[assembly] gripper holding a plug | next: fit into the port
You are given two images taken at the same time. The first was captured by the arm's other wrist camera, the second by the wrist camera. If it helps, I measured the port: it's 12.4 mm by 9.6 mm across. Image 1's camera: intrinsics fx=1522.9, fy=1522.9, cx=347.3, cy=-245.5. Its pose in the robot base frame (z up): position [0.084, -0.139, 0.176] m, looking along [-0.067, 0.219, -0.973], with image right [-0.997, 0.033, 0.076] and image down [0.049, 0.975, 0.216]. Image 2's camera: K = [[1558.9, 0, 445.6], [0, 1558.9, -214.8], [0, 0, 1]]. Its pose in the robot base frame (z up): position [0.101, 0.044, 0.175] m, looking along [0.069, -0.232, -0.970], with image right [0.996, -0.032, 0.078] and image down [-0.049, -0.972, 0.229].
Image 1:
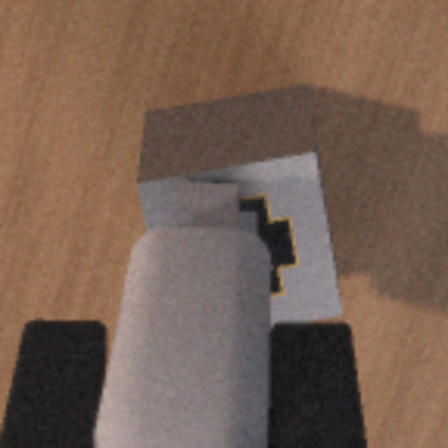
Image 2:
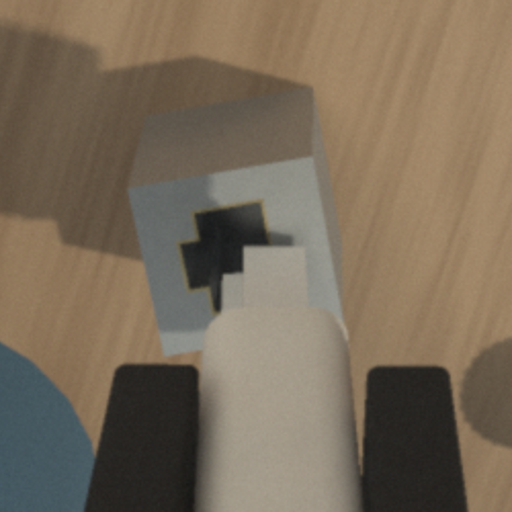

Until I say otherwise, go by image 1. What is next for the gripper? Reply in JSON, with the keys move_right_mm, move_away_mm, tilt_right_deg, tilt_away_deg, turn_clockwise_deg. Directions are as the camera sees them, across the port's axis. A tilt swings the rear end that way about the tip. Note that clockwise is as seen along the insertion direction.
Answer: {"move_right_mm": 3.9, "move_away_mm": 3.5, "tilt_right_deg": 2, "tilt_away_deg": 2, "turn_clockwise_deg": -12}
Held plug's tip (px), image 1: [207, 229]
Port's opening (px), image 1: [241, 250]
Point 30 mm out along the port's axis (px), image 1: [244, 418]
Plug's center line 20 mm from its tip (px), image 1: [196, 327]
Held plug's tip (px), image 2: [272, 292]
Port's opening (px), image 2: [237, 257]
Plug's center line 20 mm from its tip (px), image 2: [274, 409]
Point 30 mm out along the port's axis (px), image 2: [220, 428]
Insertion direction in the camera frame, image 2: [-0.08, -0.23, 0.97]
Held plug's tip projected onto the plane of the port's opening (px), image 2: [273, 285]
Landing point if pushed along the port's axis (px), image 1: [207, 223]
